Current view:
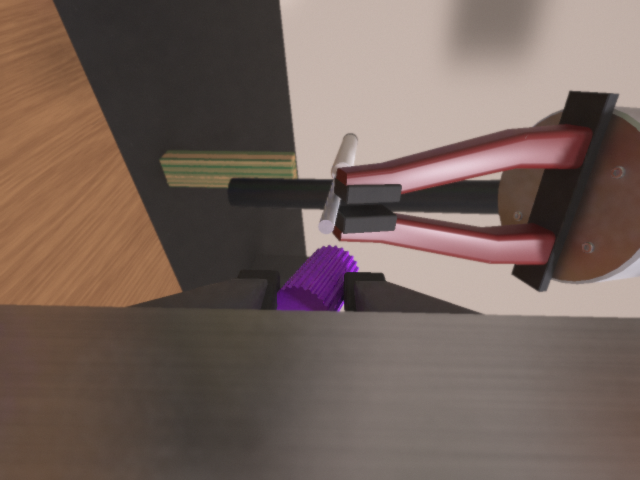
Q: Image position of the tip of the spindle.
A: x=325, y=227
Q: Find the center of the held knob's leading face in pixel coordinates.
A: x=334, y=268
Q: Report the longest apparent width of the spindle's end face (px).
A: 16 px
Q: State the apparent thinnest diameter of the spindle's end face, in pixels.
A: 14 px
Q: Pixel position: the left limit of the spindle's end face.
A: x=318, y=225
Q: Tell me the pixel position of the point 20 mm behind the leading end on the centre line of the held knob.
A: x=305, y=306
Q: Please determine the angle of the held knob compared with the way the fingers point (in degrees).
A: 20°
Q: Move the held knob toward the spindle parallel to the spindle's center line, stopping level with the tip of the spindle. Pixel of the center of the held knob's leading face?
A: x=339, y=239
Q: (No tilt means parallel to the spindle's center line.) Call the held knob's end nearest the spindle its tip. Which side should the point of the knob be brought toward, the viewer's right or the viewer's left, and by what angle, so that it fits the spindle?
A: The viewer's left, 14°
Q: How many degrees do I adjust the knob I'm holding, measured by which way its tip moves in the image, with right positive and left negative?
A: -14°
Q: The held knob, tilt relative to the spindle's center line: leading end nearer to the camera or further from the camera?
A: nearer
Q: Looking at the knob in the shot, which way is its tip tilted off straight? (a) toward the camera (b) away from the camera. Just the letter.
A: a
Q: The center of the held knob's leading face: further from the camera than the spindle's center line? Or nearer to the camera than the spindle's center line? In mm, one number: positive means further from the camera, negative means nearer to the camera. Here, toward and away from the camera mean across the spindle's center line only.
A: 3.4
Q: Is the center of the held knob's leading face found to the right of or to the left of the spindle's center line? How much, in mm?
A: right, 5.3 mm
